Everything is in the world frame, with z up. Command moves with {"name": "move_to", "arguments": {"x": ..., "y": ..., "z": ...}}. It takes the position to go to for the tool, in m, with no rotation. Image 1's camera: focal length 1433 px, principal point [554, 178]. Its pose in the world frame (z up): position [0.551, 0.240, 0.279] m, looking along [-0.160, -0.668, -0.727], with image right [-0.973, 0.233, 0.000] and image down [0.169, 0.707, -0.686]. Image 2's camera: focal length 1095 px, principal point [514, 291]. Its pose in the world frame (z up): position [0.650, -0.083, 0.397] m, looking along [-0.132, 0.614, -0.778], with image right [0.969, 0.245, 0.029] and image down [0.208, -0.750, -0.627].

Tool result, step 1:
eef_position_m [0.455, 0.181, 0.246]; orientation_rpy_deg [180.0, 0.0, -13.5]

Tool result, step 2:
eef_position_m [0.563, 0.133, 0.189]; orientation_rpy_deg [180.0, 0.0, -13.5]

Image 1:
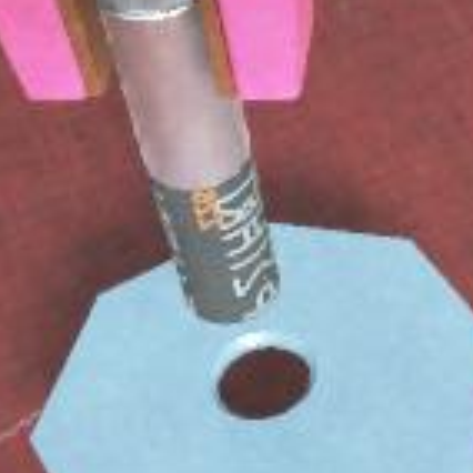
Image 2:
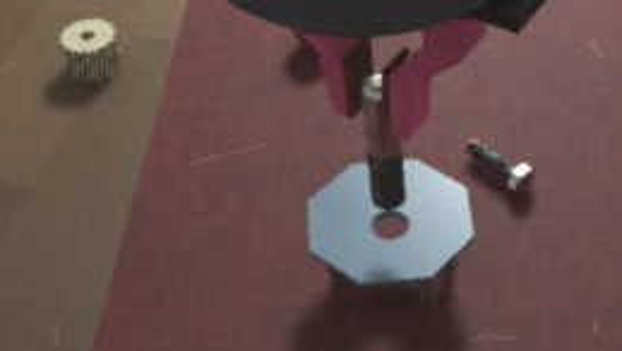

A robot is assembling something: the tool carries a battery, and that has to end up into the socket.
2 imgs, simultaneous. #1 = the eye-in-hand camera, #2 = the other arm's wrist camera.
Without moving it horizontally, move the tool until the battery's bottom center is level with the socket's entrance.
{"name": "move_to", "arguments": {"x": 0.563, "y": 0.133, "z": 0.175}}
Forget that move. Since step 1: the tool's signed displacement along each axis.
[0.108, -0.048, -0.057]
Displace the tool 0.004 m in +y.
{"name": "move_to", "arguments": {"x": 0.563, "y": 0.137, "z": 0.189}}
